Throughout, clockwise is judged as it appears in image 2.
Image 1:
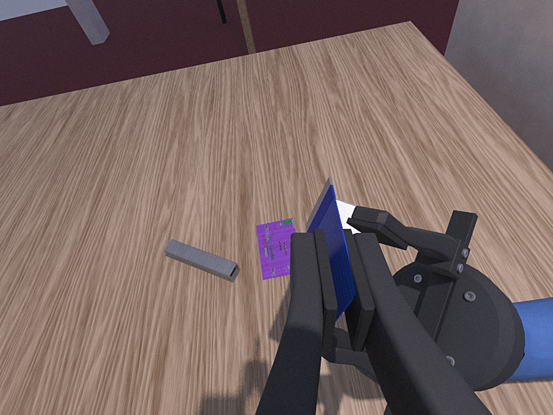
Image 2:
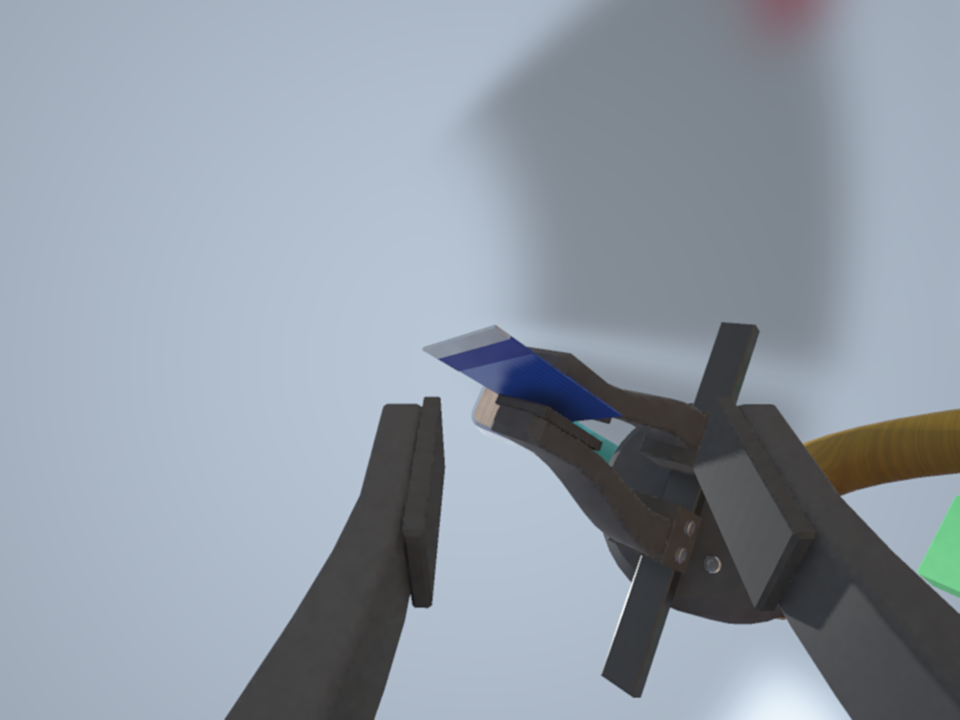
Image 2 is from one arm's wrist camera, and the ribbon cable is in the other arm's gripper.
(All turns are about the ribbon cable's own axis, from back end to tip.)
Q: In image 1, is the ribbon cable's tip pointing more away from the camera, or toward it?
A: away
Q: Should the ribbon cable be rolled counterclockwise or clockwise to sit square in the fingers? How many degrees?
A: 17 degrees clockwise
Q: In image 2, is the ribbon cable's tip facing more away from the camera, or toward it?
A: toward
